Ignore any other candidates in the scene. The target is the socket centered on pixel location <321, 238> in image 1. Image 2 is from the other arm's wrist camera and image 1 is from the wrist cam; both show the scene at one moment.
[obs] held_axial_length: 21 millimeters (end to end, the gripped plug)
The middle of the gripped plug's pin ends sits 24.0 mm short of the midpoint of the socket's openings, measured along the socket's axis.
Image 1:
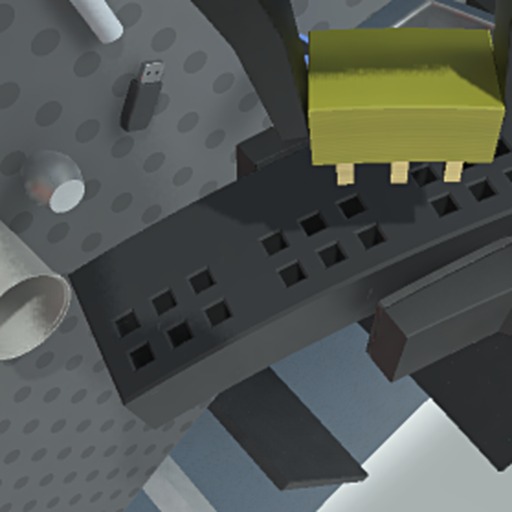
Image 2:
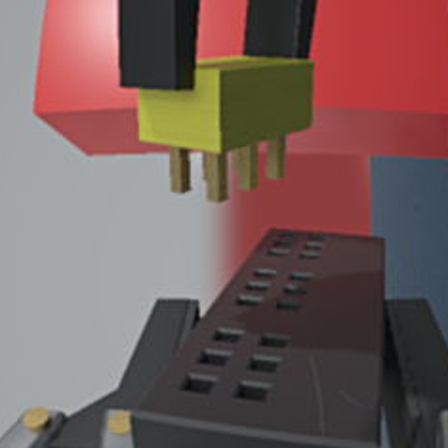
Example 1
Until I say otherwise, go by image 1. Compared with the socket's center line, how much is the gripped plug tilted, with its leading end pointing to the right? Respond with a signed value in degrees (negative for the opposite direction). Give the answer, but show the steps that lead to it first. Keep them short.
Leading end at (396, 157)
20 mm back along its center line: (403, 69)
If it were straight, that would be at (389, 74)
The difference has a component of 14.1 px to the right
At about 7.56 px/mm, that's 14.1 / 7.56 = 1.9 mm
Its tail end leans asin(1.9 / 20) = 5° that way, so its leading end points to the left
So: -5

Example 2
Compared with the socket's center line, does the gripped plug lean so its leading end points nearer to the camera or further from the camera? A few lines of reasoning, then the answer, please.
If it were straight, the gripped plug would be seen about 37° from end-on
It's seen about 40° from end-on
Its tail end leans 40 - 37 = 3° further from the camera, so its leading end points nearer to the camera
So: nearer

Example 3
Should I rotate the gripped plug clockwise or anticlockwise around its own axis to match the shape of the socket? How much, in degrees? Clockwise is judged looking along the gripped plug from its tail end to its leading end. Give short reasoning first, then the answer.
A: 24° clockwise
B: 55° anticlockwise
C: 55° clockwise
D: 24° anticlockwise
Across its leading end, its midline runs from (336, 159) to (456, 157)
Matched to the socket, that would run from (342, 176) to (448, 140)
So it's rolled about 24° clockwise
So: D
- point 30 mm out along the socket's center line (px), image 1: (295, 142)
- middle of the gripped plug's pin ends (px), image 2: (230, 183)
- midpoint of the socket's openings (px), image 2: (276, 288)
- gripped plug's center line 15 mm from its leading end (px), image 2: (229, 97)
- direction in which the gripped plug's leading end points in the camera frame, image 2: [-0.03, 0.89, 0.45]
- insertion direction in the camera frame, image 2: [-0.04, 0.93, 0.36]
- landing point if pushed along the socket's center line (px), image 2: (229, 311)
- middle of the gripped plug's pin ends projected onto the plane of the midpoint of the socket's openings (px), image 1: (402, 232)
